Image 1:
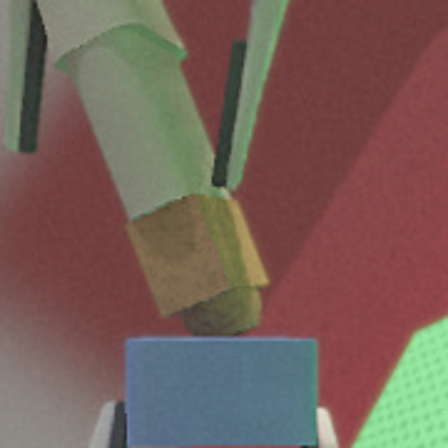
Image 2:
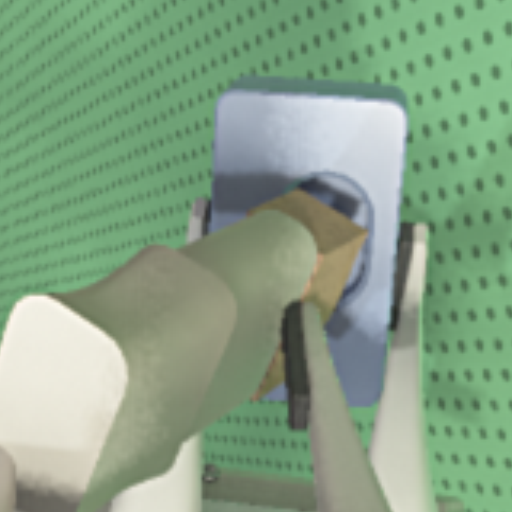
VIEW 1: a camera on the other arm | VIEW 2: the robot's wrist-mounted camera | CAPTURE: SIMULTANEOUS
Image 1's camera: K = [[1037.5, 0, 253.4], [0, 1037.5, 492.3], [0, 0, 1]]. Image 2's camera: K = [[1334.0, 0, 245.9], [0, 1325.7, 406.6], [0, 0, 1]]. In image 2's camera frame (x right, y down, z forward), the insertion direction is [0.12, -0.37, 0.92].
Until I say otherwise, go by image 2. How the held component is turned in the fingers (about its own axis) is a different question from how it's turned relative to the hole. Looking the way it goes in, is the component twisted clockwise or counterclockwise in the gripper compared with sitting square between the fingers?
It's twisted clockwise in the gripper.
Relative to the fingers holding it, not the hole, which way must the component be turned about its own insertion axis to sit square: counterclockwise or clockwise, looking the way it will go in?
Counterclockwise
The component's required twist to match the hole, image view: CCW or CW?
CCW
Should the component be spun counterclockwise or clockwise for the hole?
Counterclockwise
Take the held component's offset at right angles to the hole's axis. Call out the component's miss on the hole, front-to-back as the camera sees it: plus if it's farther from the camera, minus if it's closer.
+3.8 mm
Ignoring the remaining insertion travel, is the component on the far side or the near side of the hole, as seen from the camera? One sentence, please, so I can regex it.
It is on the far side.
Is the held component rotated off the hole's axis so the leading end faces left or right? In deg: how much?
21° right
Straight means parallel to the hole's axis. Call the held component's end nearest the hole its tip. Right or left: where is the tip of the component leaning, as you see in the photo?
right
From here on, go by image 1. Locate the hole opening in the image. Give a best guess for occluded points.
(232, 349)
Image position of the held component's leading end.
(232, 335)
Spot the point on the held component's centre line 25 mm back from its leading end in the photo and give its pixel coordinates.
(177, 195)
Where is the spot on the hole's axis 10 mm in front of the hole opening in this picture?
(231, 291)
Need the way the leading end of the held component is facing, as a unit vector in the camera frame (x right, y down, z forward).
[0.37, 0.92, 0.12]
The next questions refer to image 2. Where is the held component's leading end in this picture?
(319, 270)
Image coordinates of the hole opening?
(322, 243)
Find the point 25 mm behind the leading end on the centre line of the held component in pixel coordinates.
(242, 314)
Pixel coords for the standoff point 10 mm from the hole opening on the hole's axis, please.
(318, 260)
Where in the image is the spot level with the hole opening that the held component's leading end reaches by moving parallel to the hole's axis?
(320, 267)
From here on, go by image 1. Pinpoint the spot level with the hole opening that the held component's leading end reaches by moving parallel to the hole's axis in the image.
(232, 347)
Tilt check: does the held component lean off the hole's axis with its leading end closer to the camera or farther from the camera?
Farther
